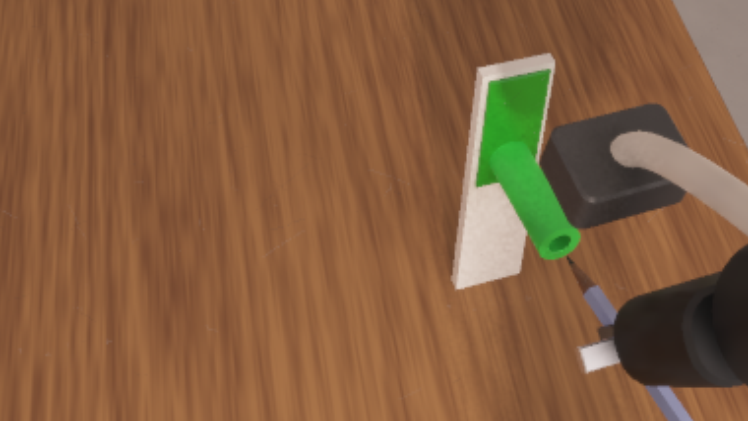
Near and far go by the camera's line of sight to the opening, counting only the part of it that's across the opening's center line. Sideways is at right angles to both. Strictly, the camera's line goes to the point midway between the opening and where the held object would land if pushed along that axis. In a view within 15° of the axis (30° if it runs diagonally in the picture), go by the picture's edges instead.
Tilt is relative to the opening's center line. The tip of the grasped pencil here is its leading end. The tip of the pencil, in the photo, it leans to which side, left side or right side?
left
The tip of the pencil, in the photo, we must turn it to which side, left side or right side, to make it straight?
right
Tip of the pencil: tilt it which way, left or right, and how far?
4° to the right
